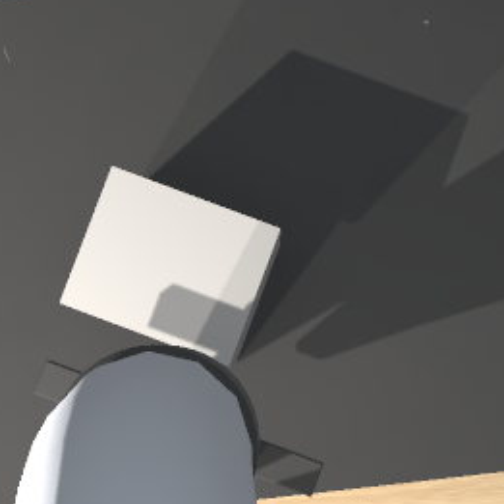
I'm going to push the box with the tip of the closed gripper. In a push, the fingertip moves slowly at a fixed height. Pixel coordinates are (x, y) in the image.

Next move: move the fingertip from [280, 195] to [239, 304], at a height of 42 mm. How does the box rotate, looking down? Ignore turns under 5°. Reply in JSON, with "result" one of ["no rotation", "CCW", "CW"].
{"result": "CW"}
